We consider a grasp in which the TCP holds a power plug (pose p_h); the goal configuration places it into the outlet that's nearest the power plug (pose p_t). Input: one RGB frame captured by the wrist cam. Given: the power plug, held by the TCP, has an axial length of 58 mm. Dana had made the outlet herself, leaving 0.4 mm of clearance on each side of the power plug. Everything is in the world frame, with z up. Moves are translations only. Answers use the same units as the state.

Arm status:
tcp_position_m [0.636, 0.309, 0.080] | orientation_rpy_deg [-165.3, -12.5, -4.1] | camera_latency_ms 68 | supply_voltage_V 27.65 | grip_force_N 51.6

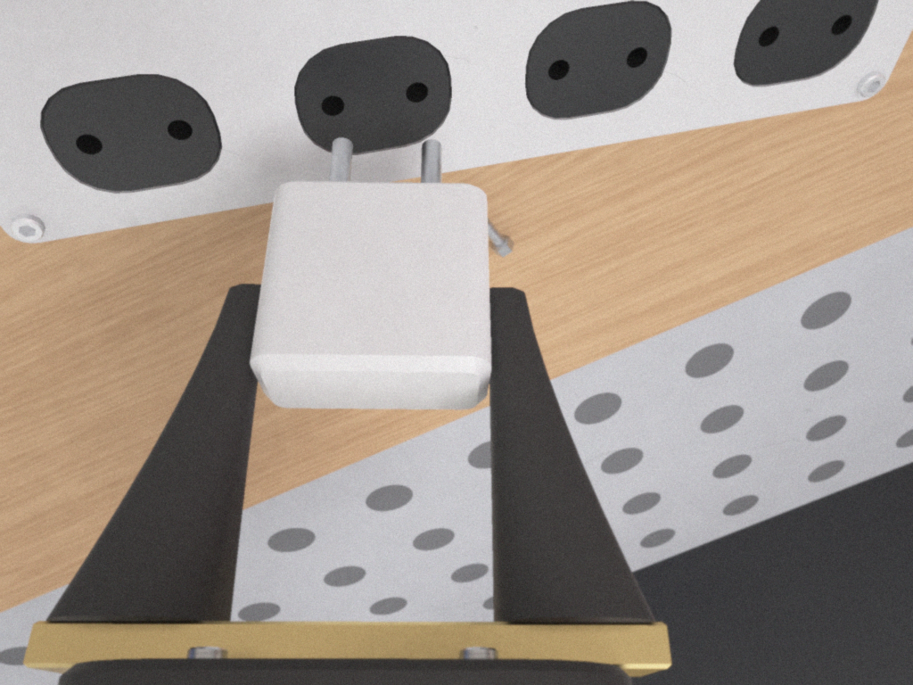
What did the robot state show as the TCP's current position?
[0.636, 0.309, 0.080]
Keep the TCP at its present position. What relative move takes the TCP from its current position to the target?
[0.000, 0.000, 0.000]
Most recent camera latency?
68 ms
